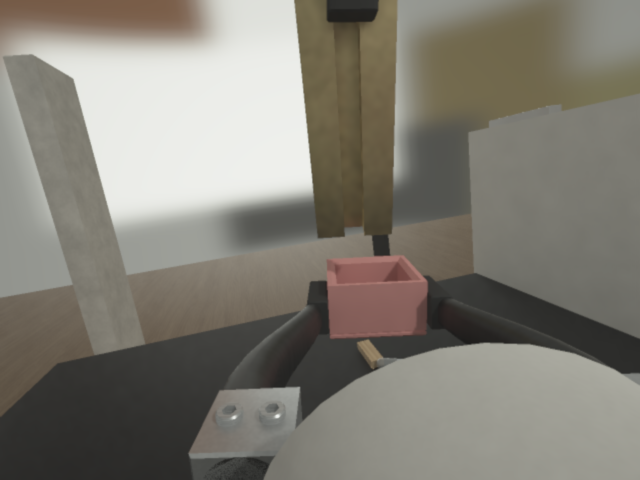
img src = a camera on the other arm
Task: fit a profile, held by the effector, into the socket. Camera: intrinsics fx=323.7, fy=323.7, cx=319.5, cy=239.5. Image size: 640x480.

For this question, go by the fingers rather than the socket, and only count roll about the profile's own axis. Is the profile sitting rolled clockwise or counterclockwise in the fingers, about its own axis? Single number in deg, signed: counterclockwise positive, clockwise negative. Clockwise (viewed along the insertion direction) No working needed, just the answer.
-2

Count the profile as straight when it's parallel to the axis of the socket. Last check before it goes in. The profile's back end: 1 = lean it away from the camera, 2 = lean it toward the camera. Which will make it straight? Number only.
1

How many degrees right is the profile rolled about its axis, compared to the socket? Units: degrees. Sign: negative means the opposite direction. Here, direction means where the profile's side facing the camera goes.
-2

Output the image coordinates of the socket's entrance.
(370, 268)

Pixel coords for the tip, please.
(352, 220)

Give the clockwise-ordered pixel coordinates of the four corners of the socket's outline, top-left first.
(334, 260), (397, 257), (414, 278), (336, 282)

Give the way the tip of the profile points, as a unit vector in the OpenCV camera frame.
[0.08, 0.88, 0.47]

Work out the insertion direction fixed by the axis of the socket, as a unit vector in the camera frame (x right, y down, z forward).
[0.05, 0.97, 0.22]

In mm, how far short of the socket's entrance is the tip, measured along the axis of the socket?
22.8 mm

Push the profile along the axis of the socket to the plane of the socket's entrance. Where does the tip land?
(354, 269)

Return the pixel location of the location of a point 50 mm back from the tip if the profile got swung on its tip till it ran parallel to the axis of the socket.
(348, 100)
